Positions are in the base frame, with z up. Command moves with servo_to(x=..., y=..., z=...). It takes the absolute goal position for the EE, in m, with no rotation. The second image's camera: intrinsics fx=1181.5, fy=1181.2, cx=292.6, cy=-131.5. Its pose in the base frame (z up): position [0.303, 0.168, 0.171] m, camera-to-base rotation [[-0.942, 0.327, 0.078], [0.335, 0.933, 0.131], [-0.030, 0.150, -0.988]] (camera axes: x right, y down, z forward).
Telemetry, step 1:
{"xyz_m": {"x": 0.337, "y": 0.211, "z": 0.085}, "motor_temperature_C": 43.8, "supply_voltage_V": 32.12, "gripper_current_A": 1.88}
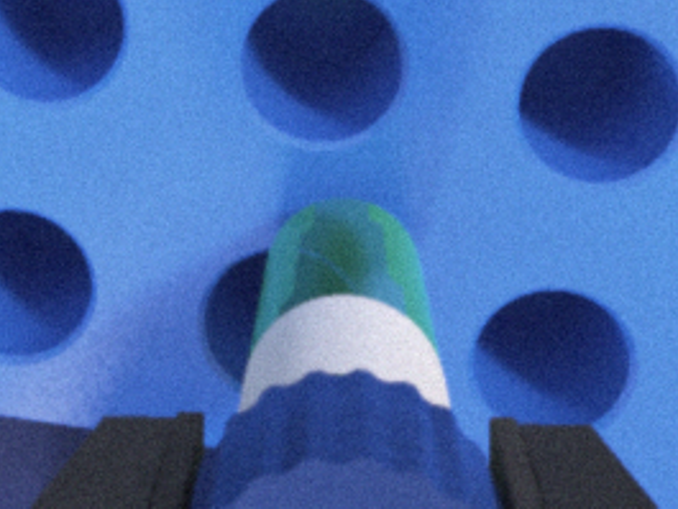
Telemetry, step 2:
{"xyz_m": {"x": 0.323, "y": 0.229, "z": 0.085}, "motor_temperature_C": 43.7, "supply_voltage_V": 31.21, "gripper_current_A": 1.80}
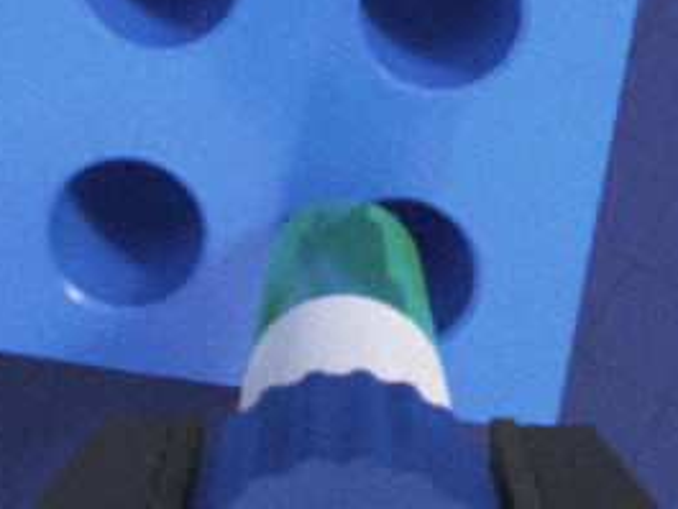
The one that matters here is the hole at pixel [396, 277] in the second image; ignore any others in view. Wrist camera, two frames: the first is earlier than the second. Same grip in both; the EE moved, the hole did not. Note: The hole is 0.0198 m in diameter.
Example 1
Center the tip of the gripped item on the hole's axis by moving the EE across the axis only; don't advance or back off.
servo_to(x=0.318, y=0.234, z=0.085)

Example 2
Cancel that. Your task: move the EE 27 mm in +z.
servo_to(x=0.323, y=0.229, z=0.112)
